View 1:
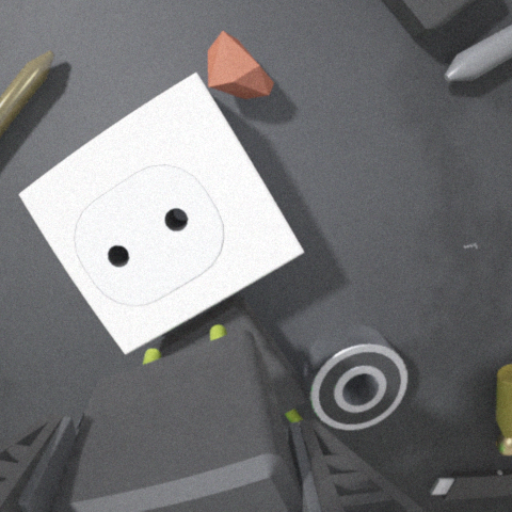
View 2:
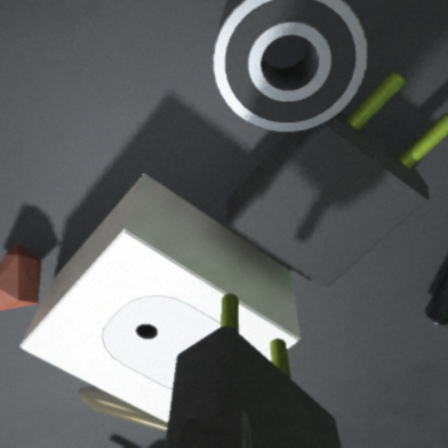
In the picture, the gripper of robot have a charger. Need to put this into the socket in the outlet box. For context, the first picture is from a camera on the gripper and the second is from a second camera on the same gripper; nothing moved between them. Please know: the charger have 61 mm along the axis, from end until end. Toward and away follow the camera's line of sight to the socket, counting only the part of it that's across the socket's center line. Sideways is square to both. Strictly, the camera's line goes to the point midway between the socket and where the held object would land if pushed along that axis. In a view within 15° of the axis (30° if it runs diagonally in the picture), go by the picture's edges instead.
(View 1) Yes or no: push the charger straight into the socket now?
No. Tilt the charger's back end 3.2 degrees to the left, pivoting on its tip. Twist it 10.2 degrees anticlockwise, as seen from its back end. Shift the charger 20.6 mm to the left and 20.4 mm nearer to the camera. Then push it straight in.

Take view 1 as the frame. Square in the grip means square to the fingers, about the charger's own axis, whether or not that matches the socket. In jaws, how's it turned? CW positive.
-21.0°

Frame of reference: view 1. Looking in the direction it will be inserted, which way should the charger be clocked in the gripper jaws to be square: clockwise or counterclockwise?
Clockwise

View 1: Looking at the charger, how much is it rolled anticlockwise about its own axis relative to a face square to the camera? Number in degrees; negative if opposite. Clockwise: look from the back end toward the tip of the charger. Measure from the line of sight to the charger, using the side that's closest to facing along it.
28.1
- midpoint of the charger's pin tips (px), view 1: (185, 343)
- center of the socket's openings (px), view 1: (146, 238)
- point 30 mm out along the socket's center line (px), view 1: (119, 268)
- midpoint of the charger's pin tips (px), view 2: (254, 321)
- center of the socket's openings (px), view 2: (174, 347)
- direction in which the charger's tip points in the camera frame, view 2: [0.01, -0.39, 0.92]
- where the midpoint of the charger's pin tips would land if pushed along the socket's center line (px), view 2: (253, 299)
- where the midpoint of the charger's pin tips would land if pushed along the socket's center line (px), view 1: (187, 332)

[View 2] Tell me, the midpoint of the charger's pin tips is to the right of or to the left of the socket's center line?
right
